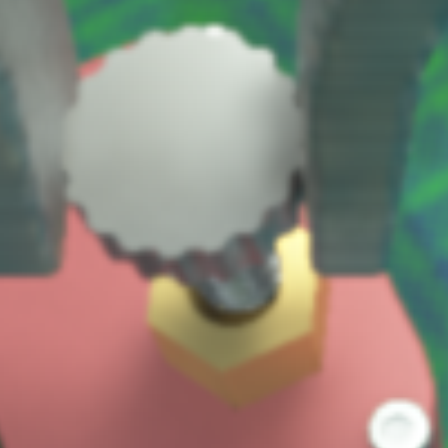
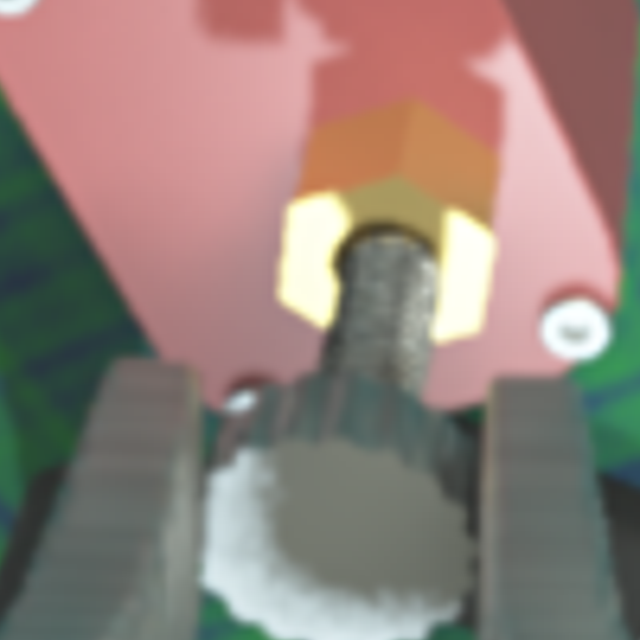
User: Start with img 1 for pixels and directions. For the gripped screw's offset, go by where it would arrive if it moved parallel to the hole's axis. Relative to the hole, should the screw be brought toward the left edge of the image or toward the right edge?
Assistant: It should be brought toward the left edge.
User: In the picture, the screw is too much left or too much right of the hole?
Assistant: Too much right
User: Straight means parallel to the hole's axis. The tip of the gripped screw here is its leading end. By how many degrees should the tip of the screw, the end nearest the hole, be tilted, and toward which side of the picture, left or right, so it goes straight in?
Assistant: 2° to the left
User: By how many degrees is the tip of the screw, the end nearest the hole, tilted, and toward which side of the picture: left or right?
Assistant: 2° to the right
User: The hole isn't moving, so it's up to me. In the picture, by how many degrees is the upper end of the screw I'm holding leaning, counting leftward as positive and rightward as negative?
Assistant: 2°
